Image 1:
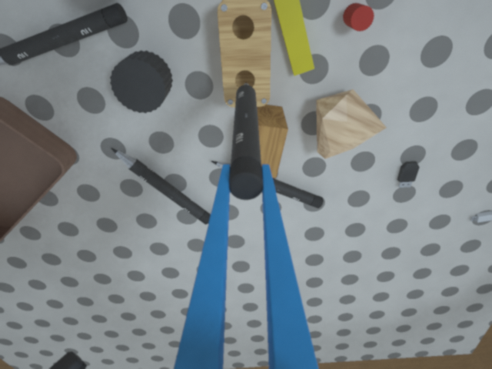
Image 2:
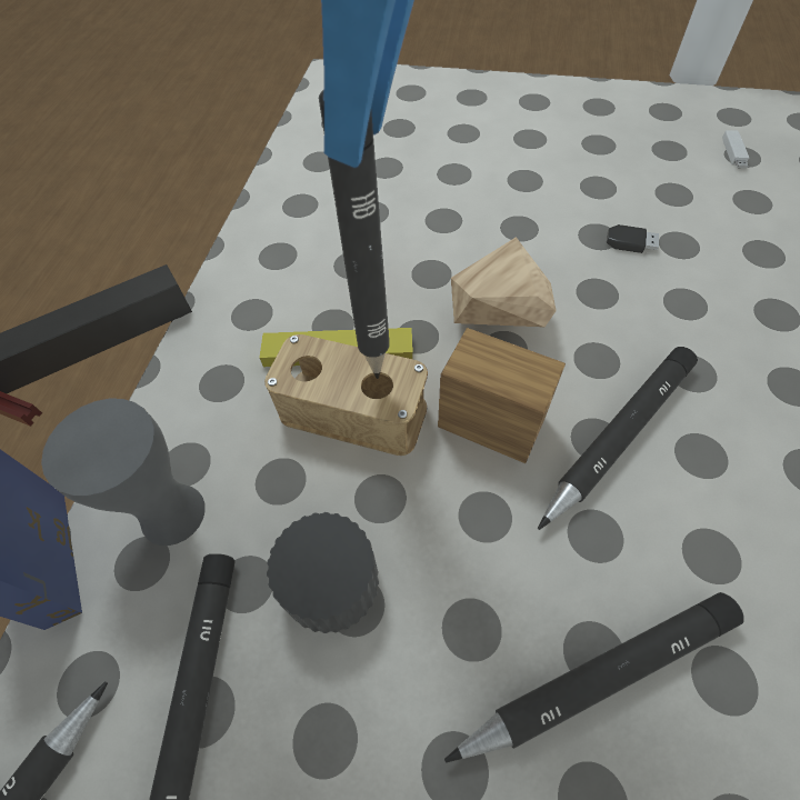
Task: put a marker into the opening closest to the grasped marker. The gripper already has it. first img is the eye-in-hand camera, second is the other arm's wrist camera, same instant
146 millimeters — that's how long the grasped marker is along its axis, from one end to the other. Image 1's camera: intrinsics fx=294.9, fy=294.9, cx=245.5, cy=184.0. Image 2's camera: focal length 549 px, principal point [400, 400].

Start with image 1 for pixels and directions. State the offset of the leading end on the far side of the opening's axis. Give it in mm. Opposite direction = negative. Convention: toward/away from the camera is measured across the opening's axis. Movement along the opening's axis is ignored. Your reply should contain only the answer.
0.4
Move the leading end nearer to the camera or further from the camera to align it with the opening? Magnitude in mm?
0.4 mm nearer
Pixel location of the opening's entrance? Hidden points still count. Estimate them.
[245, 80]
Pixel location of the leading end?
[245, 83]
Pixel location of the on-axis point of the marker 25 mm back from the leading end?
[245, 93]
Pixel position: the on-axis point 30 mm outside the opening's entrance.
[244, 92]
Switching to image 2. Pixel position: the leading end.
[377, 377]
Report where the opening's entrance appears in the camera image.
[377, 385]
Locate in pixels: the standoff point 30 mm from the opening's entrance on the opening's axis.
[372, 350]
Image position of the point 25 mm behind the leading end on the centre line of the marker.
[374, 347]
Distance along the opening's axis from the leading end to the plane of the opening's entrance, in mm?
6.2 mm
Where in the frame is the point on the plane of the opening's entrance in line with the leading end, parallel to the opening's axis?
[378, 384]
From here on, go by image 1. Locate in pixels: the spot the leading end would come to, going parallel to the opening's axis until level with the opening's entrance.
[245, 81]
